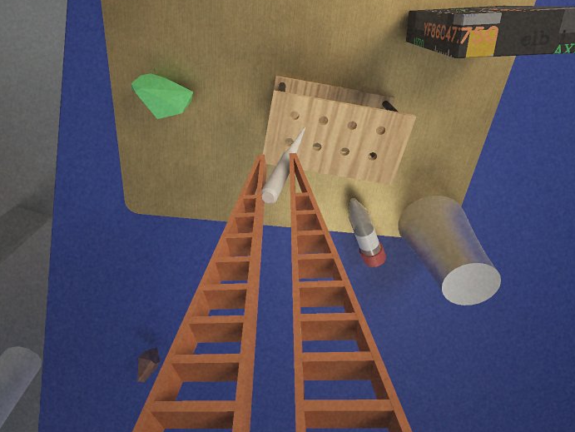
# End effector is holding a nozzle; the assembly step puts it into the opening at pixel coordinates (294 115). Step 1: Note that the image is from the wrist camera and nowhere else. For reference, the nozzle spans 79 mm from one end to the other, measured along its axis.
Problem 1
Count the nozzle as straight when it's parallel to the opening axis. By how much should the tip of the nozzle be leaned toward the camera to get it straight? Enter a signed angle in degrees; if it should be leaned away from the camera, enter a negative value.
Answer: 3°
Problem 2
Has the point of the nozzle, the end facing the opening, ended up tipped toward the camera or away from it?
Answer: Away from it
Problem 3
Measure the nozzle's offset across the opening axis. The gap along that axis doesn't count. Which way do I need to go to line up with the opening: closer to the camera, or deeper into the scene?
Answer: Closer to the camera.
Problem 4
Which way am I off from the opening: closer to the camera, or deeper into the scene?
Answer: Deeper into the scene.
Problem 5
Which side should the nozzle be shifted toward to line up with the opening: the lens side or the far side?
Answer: the lens side
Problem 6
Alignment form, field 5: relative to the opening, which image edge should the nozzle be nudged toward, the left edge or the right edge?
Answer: Left edge
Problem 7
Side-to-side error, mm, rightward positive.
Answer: 5.3 mm
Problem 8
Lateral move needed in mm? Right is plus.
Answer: -5.3 mm
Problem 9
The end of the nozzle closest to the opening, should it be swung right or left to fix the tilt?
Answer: It should be swung left.
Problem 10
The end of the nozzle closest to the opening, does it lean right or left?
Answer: It leans right.
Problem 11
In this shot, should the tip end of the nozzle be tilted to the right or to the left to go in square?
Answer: It should be tilted to the left.
